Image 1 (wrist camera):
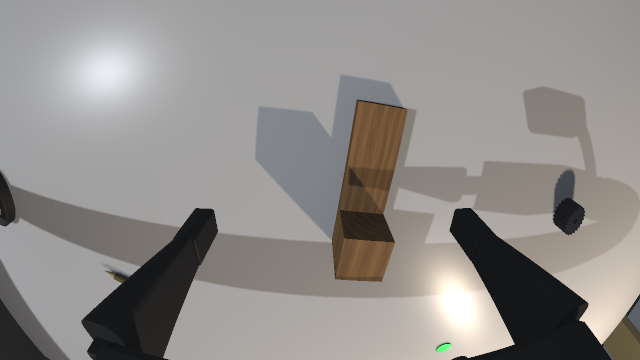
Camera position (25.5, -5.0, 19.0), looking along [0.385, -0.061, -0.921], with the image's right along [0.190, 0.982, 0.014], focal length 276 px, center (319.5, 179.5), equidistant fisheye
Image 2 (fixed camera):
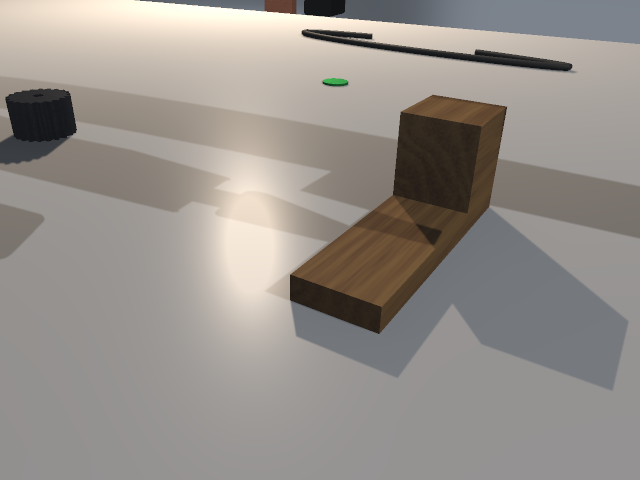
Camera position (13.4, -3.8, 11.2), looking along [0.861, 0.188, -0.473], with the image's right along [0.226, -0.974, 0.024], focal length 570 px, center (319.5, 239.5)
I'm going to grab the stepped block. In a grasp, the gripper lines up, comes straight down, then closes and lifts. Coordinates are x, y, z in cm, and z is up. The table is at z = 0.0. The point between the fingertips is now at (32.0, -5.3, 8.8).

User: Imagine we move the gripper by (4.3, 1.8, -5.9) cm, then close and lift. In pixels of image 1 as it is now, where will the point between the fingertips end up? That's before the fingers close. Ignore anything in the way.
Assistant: (367, 225)

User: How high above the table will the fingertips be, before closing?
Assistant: 2.9 cm

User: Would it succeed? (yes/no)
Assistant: yes
